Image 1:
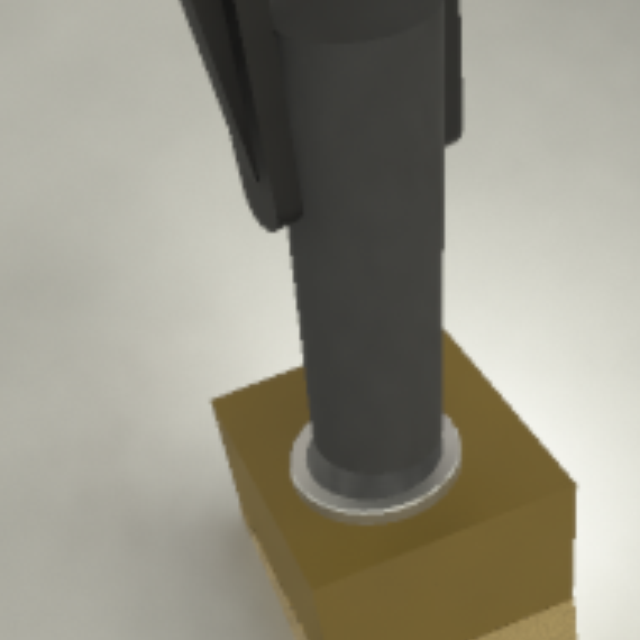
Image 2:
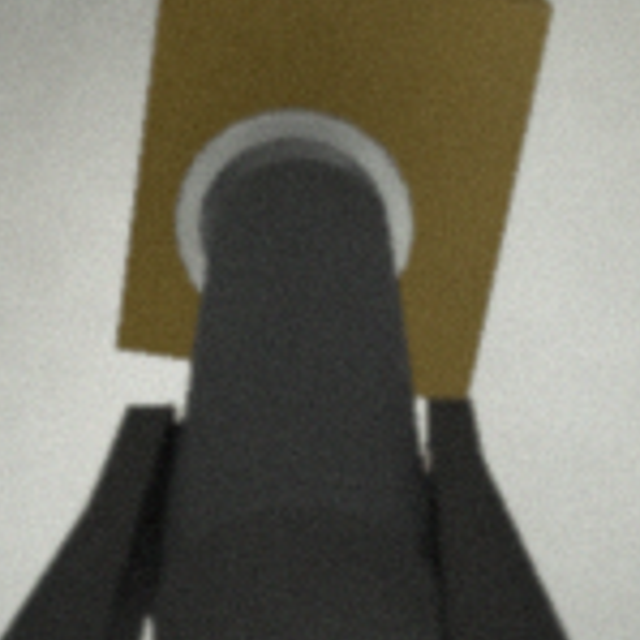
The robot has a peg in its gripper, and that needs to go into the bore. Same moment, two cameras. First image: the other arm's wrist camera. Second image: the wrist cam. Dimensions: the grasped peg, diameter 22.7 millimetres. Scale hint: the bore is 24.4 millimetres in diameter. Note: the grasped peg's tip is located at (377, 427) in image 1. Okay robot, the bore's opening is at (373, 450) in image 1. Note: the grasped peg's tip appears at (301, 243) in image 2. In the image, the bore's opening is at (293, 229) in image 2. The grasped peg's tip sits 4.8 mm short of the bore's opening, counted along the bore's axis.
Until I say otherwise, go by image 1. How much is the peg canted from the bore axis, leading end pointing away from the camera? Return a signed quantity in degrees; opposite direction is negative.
+2

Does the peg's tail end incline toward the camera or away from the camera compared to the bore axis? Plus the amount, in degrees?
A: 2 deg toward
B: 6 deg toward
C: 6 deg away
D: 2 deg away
A

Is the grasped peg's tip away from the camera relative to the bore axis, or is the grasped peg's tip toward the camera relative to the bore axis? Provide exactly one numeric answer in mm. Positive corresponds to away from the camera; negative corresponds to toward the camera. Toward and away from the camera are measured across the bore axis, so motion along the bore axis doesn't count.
0

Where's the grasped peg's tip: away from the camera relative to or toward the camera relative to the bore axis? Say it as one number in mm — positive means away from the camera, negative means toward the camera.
0
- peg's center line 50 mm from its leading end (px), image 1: (361, 165)
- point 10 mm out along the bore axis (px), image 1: (367, 407)
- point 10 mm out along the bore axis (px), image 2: (289, 257)
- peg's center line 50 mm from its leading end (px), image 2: (300, 468)
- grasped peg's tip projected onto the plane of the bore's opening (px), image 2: (302, 230)
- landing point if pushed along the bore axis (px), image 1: (380, 447)
